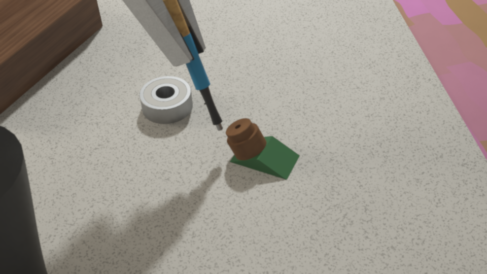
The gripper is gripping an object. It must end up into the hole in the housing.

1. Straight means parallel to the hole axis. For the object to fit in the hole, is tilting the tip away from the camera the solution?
Yes
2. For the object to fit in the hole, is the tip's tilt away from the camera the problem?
No
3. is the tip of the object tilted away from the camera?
no
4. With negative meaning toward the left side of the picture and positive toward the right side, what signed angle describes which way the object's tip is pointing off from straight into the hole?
-9°
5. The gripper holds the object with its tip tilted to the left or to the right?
The tip is tilted to the left.
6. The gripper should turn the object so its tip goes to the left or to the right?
So the tip goes to the right.
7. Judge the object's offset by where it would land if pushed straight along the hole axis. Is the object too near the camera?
No
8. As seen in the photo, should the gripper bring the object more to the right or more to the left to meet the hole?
It should bring it more to the right.
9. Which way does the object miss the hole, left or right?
left
